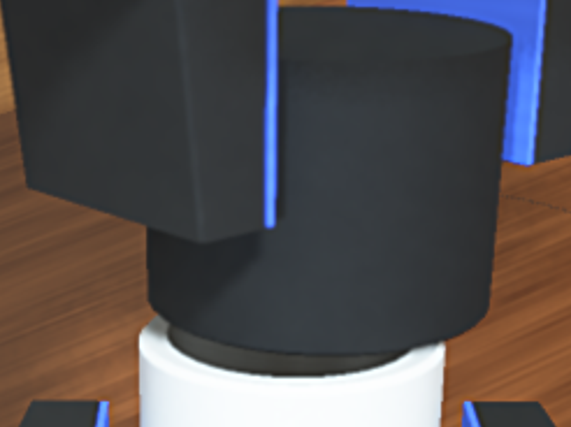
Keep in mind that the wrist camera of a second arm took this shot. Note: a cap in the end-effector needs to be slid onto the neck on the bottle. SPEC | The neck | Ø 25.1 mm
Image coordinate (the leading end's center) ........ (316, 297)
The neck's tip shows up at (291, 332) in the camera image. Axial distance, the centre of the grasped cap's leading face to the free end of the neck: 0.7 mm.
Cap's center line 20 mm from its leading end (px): (325, 62)
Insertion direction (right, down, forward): [0.00, 0.92, 0.40]
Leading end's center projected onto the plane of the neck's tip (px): (316, 305)
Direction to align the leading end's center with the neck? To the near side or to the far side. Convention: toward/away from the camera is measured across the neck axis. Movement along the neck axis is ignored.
Near side
